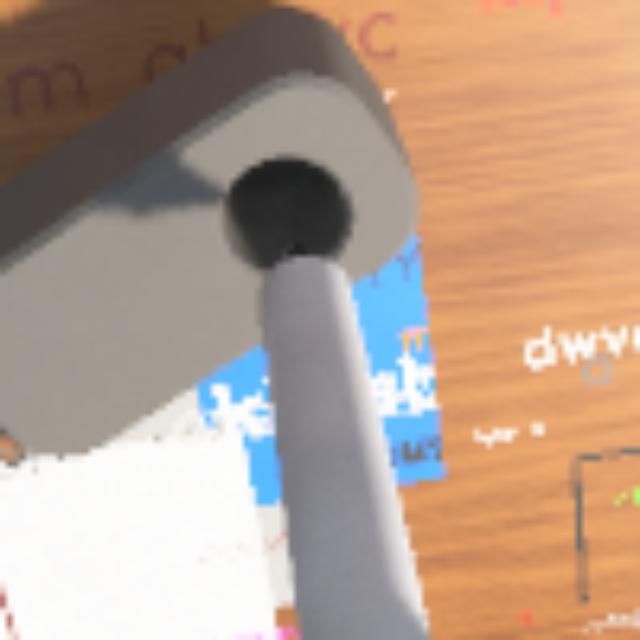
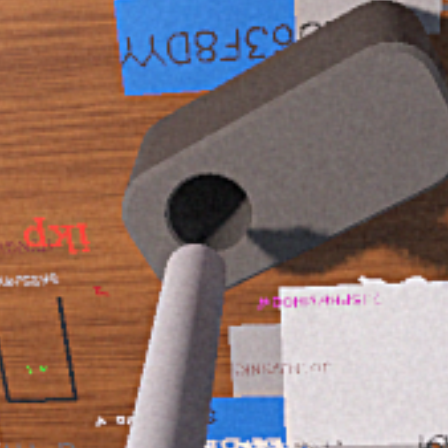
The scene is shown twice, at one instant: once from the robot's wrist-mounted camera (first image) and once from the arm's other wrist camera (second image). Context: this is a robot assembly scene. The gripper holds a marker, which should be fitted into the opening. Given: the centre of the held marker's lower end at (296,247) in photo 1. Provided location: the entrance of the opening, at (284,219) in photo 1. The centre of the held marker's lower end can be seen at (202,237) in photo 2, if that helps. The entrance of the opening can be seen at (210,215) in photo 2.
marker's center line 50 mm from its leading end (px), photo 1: (323,406)
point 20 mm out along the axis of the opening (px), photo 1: (292,271)
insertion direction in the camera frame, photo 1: [-0.12, -0.54, 0.83]
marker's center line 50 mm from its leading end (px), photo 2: (184,343)
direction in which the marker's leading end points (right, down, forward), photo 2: [0.12, -0.55, 0.83]
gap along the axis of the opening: 12.1 mm
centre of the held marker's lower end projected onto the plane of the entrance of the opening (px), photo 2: (206,216)
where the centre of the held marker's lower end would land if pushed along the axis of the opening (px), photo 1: (290,216)
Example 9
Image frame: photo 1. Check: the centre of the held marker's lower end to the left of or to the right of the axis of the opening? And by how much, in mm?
right, 1.1 mm
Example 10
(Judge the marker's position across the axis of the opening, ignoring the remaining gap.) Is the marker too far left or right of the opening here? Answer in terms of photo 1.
right
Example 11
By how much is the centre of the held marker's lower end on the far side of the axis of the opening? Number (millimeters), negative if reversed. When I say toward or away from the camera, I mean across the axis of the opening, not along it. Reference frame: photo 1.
-0.2
